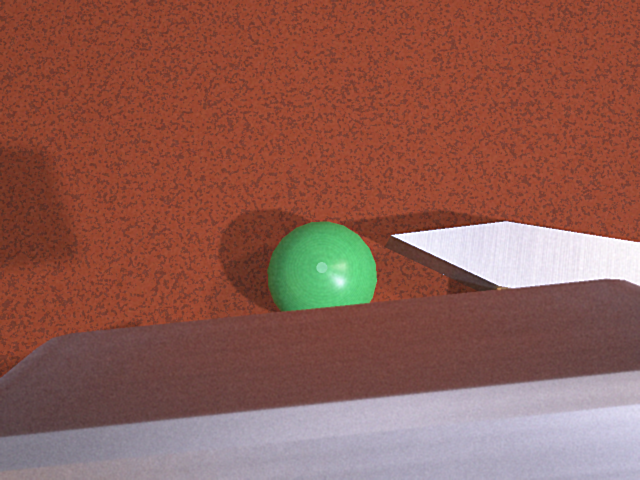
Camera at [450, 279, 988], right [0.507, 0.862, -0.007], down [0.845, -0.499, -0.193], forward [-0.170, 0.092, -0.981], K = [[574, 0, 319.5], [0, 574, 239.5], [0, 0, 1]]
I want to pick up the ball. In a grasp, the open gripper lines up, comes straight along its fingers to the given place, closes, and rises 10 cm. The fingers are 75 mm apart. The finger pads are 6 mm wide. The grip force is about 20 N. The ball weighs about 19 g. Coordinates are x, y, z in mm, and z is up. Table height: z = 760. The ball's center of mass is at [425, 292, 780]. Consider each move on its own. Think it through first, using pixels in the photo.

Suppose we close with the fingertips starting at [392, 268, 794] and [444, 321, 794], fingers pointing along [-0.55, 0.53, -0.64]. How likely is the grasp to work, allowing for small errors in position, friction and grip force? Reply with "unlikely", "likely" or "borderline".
Open fingertips: [211, 222] and [423, 272]
Their height above the table: 34 mm
Way in: clear.
The fingers overlap it by 12 mm from their tips.
They meet a corner or a slope.
That's too steep for friction to hold.
Answer: unlikely

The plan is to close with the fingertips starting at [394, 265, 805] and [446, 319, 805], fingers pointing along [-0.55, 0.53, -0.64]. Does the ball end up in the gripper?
Open fingertips: [202, 224] and [428, 278]
Their height above the table: 45 mm
Way in: clear.
Between the pads: nothing. They close 5 mm to the side of it.
Answer: No.

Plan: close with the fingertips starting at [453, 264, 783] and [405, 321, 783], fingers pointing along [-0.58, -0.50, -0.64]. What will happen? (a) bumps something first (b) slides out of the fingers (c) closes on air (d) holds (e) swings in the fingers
Open fingertips: [292, 384] and [360, 186]
Their height above the table: 23 mm
Way in: clear.
The fingers overlap it by 15 mm from their tips.
Width at the pads: 37 mm
Once gripped, the pads press on it about 20° from head-on.
Weight: about 19 g
Center of mass: [322, 275]
The pads can hold that.
Answer: d

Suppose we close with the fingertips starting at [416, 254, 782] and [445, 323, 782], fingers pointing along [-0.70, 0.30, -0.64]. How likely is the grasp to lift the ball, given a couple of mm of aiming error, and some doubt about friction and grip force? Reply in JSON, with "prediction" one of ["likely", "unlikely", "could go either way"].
Open fingertips: [216, 304] and [424, 277]
Their height above the table: 22 mm
Way in: clear.
The fingers overlap it by 14 mm from their tips.
Width at the pads: 36 mm
Once gripped, the pads press on it about 20° from head-on.
Weight: about 19 g
Center of mass: [322, 275]
The pads can hold that.
Answer: {"prediction": "likely"}
